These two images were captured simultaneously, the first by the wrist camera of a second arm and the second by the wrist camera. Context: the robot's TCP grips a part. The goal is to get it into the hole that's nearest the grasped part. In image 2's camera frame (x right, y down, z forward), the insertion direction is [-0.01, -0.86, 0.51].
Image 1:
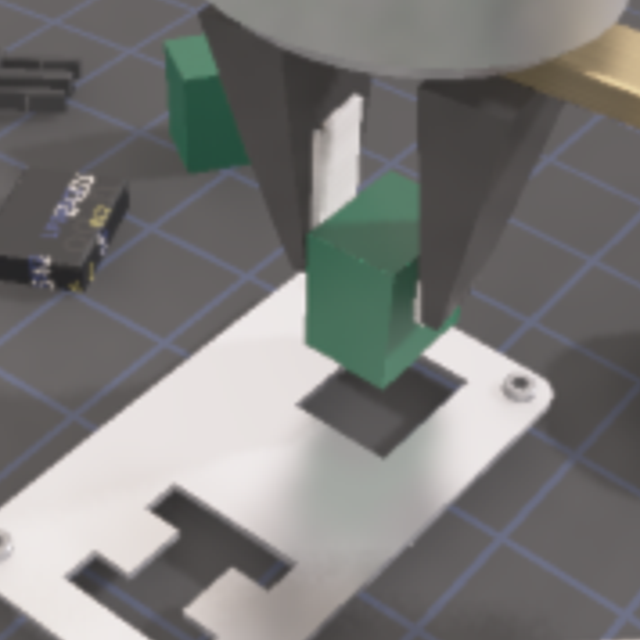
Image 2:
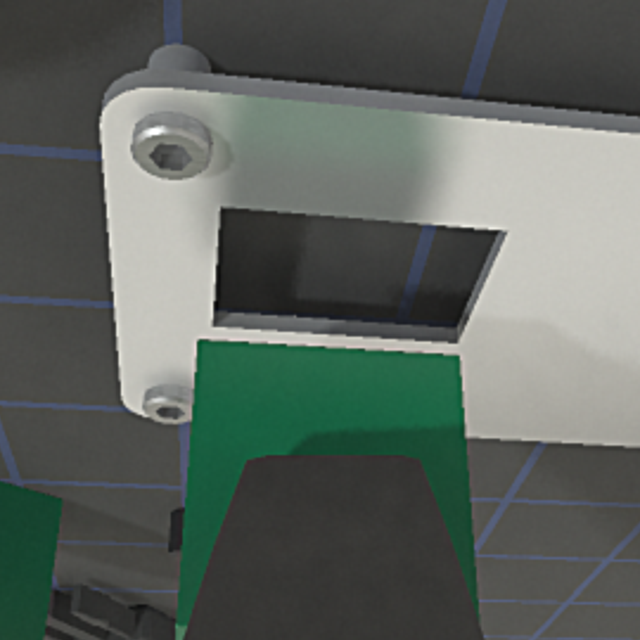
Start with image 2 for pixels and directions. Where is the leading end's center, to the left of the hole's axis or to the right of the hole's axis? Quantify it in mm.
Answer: Left, 2.8 mm
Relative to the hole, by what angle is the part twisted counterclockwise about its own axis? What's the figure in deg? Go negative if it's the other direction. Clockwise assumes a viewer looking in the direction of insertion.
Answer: 0.7
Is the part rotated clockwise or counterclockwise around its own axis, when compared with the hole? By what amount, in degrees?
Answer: Counterclockwise, 0.7°
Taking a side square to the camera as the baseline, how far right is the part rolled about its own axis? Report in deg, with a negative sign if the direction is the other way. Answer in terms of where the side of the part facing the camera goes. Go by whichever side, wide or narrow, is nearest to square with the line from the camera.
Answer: 6.1
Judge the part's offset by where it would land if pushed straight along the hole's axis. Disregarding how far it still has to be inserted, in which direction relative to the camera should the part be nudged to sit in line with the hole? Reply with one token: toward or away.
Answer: toward
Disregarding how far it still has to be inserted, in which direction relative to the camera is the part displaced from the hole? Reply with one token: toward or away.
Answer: away
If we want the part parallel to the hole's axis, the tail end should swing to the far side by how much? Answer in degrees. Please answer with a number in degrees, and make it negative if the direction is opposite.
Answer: 0.6
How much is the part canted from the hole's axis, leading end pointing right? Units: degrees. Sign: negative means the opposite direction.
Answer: -0.1
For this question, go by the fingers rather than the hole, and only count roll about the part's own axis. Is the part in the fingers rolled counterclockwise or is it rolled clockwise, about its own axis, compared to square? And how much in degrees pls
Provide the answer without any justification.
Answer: Clockwise, 6.9°
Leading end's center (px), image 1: (381, 332)
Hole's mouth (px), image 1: (382, 392)
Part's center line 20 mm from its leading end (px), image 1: (390, 241)
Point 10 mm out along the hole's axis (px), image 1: (386, 350)
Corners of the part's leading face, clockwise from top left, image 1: (303, 344), (381, 280), (458, 321), (382, 390)
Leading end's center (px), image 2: (320, 393)
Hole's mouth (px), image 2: (350, 281)
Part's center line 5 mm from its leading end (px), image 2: (320, 442)
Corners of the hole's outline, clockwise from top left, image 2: (220, 206), (508, 231), (457, 343), (212, 326)
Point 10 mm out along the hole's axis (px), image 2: (351, 374)
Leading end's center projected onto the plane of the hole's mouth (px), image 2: (320, 296)
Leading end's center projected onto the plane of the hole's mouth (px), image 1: (378, 377)
